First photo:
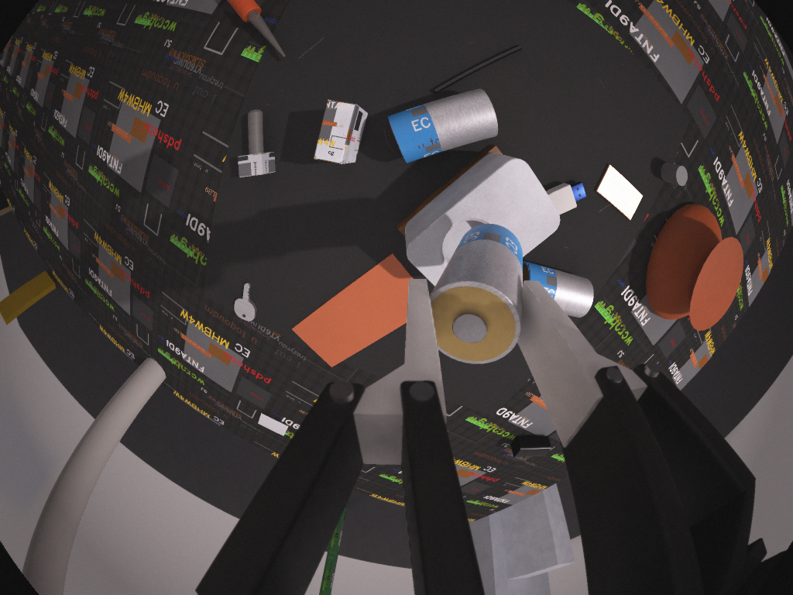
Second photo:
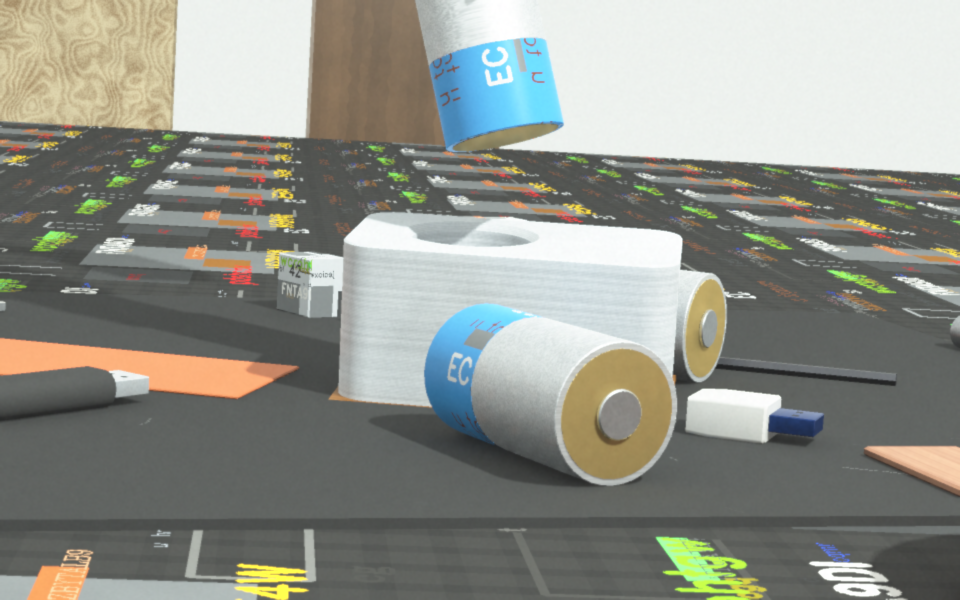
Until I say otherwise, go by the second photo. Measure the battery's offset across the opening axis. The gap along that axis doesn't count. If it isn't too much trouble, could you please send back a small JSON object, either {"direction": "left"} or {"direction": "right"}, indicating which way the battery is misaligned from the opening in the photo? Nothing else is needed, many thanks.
{"direction": "right"}

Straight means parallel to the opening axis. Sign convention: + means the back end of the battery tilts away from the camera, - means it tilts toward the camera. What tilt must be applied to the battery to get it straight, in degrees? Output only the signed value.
-16

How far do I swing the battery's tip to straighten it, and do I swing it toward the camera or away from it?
16°, away from the camera

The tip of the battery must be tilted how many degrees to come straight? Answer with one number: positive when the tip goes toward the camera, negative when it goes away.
-16°

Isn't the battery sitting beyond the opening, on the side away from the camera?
Yes

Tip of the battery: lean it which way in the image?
Left

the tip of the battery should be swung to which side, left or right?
left
